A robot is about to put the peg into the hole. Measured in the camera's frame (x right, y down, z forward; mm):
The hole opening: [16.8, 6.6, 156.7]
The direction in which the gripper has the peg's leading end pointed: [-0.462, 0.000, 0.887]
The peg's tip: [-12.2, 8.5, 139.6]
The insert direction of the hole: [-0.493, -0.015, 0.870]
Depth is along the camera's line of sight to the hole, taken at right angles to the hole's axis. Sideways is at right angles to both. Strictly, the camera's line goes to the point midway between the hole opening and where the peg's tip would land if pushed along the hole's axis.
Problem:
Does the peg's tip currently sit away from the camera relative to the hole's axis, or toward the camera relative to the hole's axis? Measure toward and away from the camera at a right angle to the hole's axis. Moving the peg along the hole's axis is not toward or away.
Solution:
toward
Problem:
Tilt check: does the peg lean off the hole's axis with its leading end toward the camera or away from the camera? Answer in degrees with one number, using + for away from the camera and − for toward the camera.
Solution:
2.1
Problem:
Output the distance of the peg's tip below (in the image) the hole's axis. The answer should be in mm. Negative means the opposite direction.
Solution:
6.1
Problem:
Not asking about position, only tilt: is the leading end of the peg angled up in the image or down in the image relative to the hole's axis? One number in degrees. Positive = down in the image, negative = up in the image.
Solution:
0.6
